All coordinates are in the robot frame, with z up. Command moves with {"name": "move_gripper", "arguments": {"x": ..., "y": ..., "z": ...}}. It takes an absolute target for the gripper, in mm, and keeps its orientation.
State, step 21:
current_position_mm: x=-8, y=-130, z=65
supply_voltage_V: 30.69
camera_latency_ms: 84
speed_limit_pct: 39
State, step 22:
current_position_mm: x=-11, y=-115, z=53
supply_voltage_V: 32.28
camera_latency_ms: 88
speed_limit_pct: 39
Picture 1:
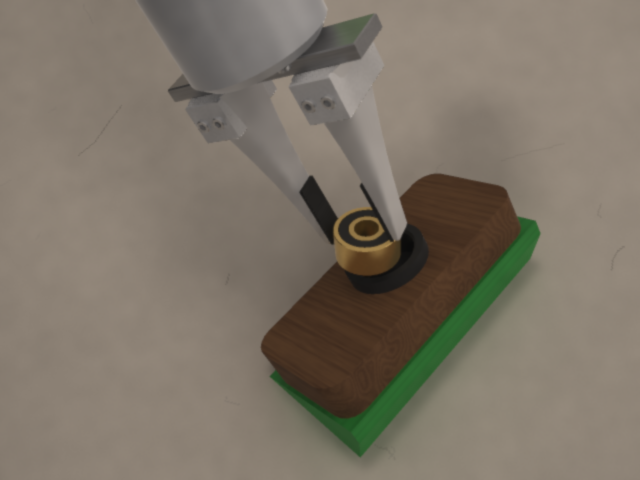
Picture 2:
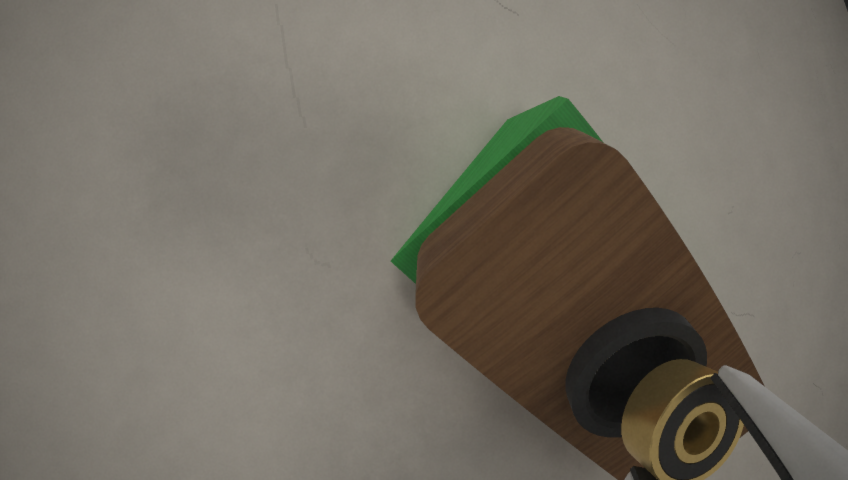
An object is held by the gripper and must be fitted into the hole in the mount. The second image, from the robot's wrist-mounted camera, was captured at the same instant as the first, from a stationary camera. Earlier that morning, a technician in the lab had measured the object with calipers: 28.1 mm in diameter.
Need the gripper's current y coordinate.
-115

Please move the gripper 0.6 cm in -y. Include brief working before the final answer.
Now at x=-11, y=-115, z=53
Move by x=0, y=-6, z=0
x: -11 + 0 = -11
y: -115 - 6 = -121
z: 53 + 0 = 53
Final answer: {"name": "move_gripper", "arguments": {"x": -11, "y": -121, "z": 53}}

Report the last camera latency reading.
88 ms
